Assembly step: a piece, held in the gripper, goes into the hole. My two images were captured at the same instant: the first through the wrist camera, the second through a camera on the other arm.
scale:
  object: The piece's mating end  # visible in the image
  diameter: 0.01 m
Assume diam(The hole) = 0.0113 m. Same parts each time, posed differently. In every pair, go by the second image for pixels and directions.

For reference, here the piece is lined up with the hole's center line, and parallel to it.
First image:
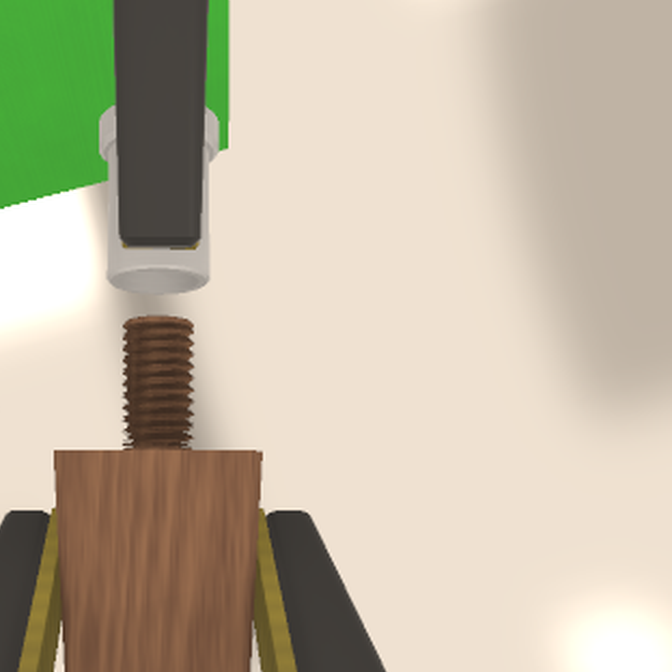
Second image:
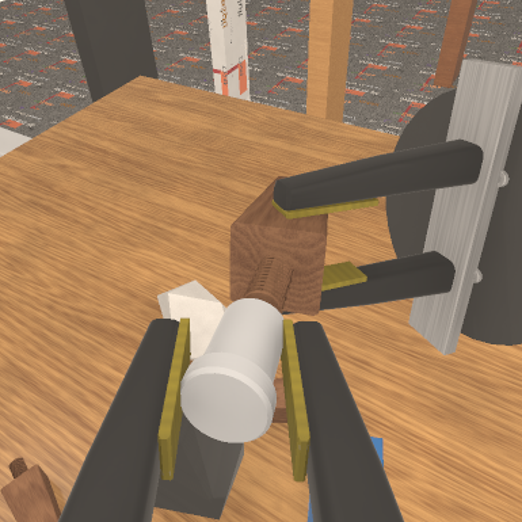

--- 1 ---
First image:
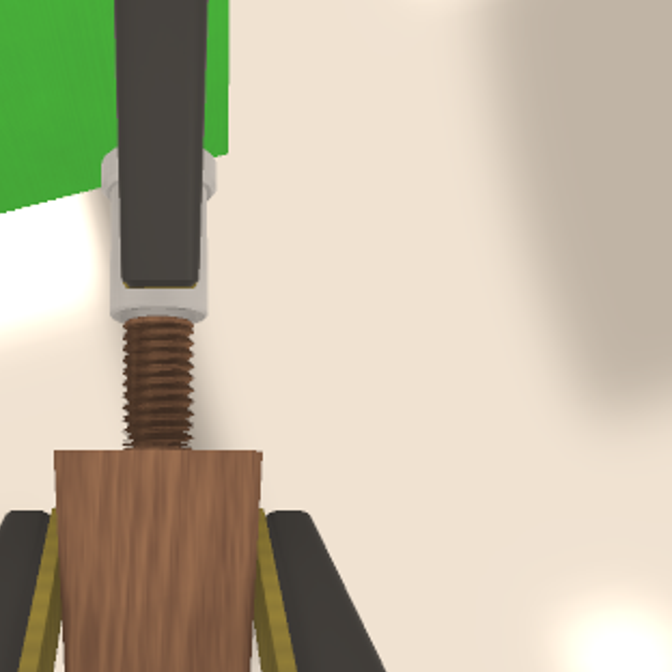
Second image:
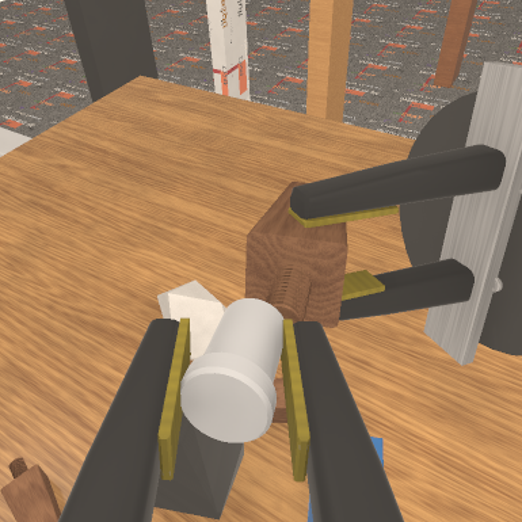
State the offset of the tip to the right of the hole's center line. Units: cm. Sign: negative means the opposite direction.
0.52
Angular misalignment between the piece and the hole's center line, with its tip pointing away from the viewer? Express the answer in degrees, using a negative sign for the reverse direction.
0
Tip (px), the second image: (280, 323)
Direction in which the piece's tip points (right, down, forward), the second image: [-0.25, 0.40, -0.88]

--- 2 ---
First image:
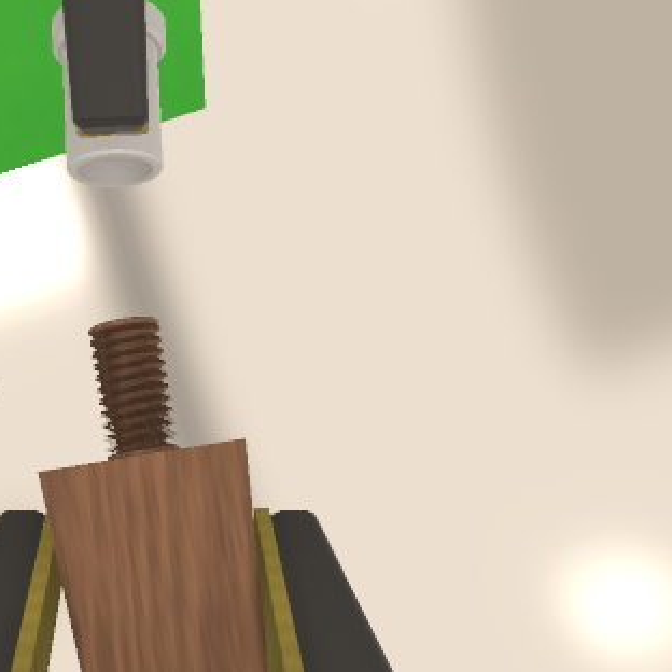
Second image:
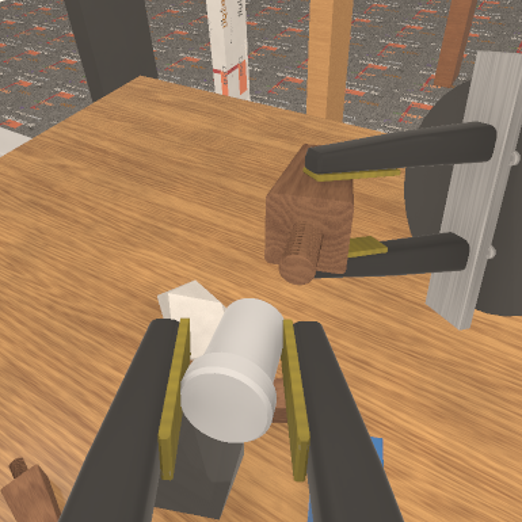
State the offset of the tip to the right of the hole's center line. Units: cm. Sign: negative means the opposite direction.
0.53
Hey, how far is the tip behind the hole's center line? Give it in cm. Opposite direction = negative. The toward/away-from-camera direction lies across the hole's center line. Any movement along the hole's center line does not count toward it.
-0.15
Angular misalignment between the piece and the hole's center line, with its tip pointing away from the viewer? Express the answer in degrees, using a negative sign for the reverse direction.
6
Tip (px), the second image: (296, 271)
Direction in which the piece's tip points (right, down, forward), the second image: [-0.26, 0.49, -0.83]
